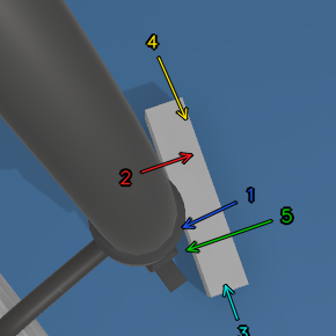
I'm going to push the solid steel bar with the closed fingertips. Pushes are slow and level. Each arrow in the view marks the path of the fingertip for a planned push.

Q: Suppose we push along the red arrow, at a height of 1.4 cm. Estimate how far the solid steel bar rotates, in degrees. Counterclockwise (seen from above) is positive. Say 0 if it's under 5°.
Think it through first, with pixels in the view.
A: The push goes from (141, 172) to (190, 155).
In the view, it goes mostly right.
The center of mass is at (194, 198).
The push's line passes above the center of mass.
Pushing right, above the center of mass, turns it clockwise.
Answer: -21
